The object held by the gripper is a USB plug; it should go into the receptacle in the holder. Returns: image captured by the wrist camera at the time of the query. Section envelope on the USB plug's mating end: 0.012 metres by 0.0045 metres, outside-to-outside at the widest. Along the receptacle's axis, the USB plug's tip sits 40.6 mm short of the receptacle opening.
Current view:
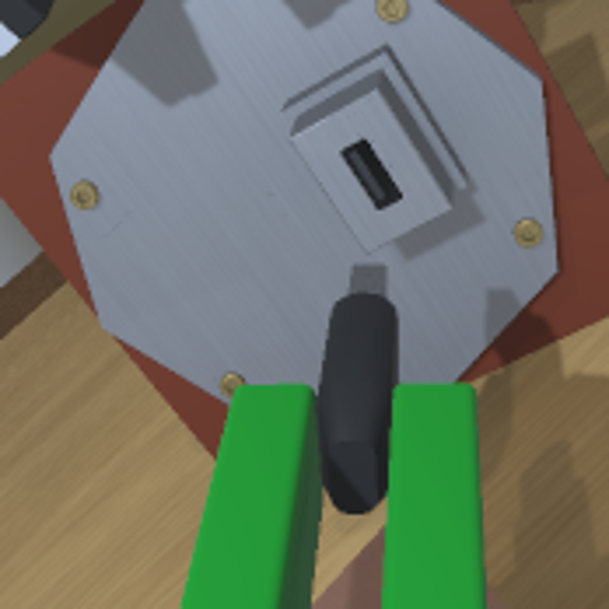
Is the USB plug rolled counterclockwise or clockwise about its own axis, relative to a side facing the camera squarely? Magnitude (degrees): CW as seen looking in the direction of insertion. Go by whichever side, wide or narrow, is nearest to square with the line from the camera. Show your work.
Across its tip, its midline runs from x=353, y=302 to x=387, y=302
Square to the camera, that would run from x=354, y=301 to x=387, y=304
So it's rolled about 7° counterclockwise
Answer: Counterclockwise, 7°
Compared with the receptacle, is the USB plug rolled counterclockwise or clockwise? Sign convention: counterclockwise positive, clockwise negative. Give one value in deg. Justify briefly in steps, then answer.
Across its tip, its midline runs from x=353, y=302 to x=387, y=302
Matched to the receptacle, that would run from x=356, y=309 to x=384, y=295
So it's rolled about 30° clockwise
Answer: -30
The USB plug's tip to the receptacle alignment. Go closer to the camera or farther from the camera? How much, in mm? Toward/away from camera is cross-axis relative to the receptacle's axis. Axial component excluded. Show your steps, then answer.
Tip at x=370, y=302, receptacle at x=371, y=174
Gap along the axis ≈ 40.6 mm
Pushed straight in, it lands at x=383, y=190
Its miss has a component of 13.9 px farther from the camera
Scale that way ≈ 5.53 px/mm
Offset = 13.9 / 5.53 = 2.5 mm
Answer: Closer, 2.5 mm
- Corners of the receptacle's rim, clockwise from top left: x=338, y=151, x=365, y=136, x=404, y=197, x=378, y=211
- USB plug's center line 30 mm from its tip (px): x=357, y=434
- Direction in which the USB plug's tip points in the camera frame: [0.00, -0.64, 0.77]
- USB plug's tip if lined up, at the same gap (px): x=356, y=284
